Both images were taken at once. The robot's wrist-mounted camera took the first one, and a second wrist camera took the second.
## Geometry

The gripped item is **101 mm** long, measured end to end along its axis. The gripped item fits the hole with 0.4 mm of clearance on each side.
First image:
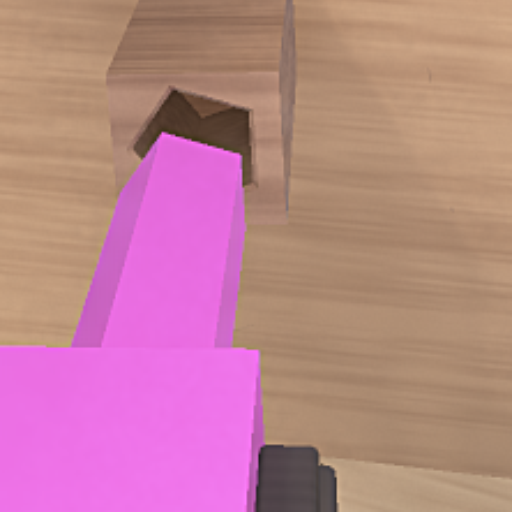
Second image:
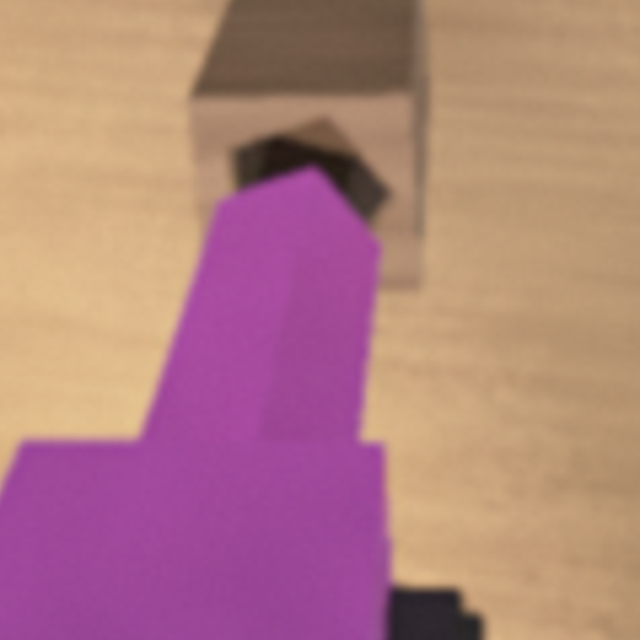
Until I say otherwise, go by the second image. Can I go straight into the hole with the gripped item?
Yes. It's lined up and straight, so slide it straight in.
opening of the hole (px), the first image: (196, 150)
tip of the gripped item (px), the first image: (187, 192)
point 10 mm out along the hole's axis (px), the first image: (191, 174)
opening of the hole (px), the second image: (304, 196)
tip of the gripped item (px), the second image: (293, 245)
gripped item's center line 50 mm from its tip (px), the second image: (244, 466)
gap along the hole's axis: 1.60 cm
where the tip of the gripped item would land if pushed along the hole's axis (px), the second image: (304, 194)
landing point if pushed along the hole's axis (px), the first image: (196, 151)

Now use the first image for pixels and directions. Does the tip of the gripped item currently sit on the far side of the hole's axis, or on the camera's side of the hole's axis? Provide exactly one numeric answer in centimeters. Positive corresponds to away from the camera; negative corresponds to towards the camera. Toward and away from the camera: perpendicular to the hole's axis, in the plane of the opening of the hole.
0.03
